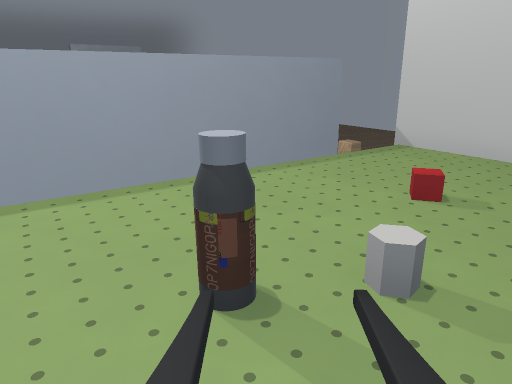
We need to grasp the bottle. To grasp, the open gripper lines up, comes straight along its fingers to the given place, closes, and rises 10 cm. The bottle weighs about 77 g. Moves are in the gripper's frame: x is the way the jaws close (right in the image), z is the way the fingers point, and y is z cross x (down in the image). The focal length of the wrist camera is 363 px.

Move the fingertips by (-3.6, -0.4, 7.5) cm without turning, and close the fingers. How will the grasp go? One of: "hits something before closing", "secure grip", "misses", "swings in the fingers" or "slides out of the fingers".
secure grip

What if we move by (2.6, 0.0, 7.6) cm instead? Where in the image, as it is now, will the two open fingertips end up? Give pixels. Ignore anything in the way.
(269, 228) and (364, 227)

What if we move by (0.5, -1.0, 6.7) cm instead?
(235, 218) and (335, 217)
